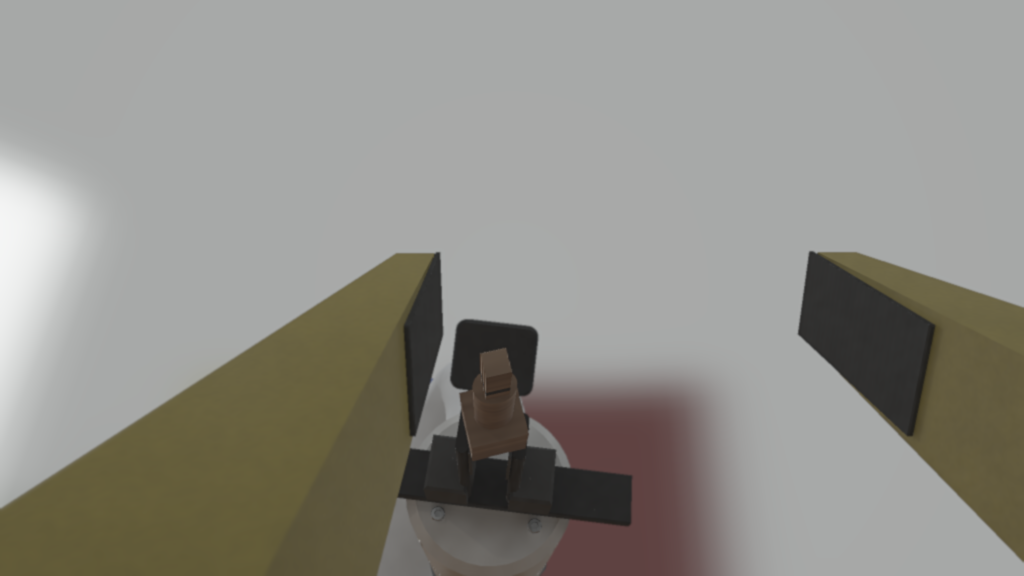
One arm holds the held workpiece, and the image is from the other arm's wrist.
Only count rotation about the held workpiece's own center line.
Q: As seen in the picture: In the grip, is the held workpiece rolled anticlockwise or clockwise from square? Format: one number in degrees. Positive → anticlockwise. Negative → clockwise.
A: 20.5
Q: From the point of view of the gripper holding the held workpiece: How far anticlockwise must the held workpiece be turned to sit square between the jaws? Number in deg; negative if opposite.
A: 20.5
